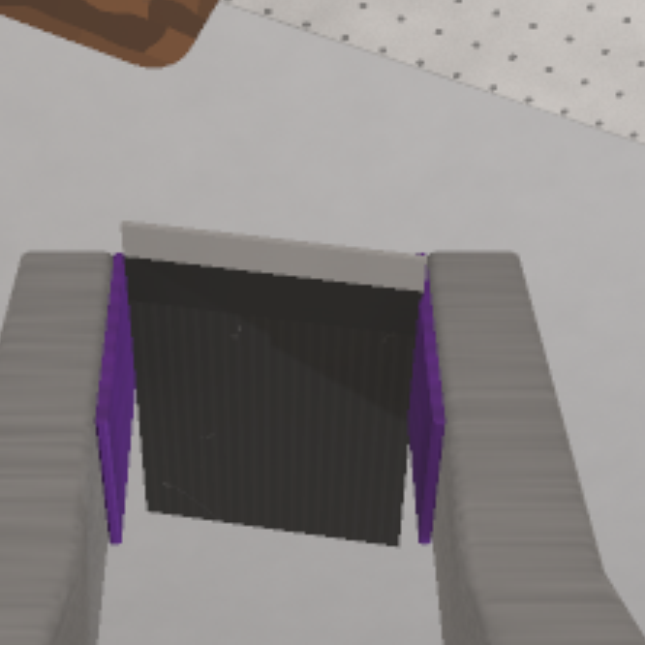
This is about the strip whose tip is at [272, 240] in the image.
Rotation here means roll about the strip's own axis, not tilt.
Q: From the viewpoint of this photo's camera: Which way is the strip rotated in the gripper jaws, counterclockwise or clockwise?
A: Clockwise
